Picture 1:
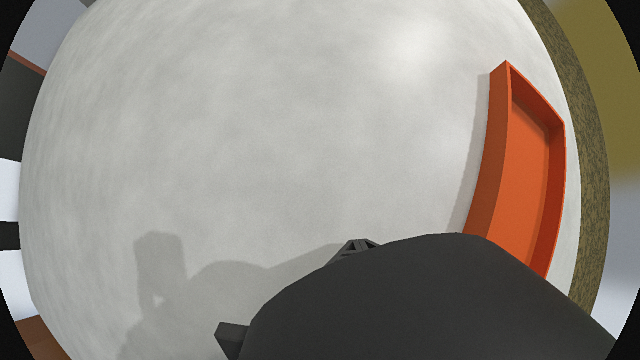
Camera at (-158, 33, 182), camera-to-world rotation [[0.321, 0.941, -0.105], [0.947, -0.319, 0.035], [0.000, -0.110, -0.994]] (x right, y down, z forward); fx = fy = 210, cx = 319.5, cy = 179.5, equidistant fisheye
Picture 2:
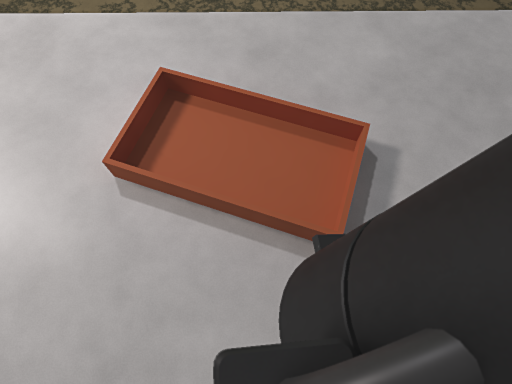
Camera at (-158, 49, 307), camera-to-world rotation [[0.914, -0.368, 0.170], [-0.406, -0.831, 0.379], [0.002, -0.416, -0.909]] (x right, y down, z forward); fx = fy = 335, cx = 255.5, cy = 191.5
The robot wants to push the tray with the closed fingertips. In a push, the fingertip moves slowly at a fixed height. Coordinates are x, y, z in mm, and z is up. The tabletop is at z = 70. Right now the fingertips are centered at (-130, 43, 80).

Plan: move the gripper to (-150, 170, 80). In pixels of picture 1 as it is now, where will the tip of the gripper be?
(507, 144)

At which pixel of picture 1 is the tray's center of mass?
(524, 189)

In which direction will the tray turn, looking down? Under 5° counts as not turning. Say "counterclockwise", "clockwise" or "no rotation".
clockwise
